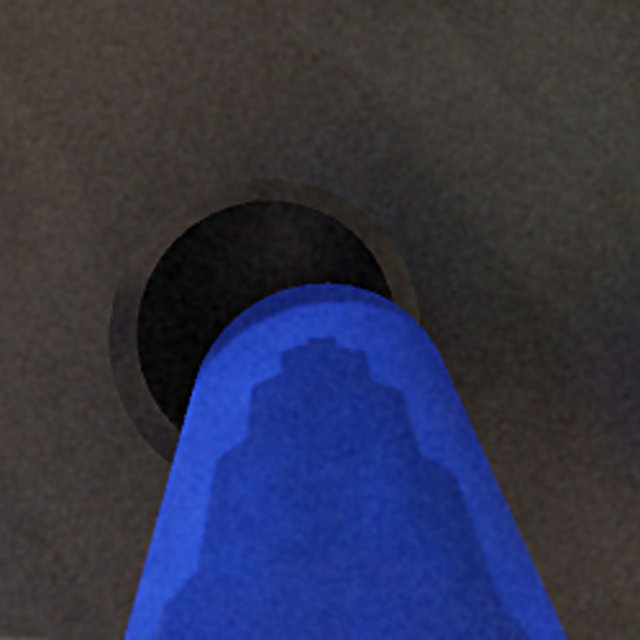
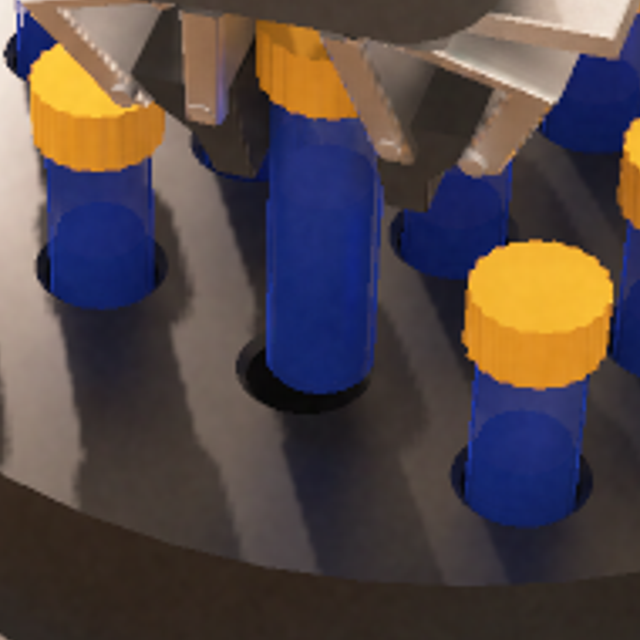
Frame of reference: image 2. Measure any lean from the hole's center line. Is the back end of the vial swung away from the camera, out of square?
No
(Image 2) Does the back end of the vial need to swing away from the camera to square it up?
Yes
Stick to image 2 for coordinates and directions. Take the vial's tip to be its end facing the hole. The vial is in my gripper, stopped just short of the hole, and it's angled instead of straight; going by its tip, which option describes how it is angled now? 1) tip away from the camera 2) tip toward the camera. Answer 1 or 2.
1
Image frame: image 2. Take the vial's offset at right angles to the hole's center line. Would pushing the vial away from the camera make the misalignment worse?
No
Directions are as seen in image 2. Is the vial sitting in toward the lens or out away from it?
in
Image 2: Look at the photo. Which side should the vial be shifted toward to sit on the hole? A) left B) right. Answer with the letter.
A
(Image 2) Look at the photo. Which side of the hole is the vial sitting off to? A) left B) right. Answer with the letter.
B
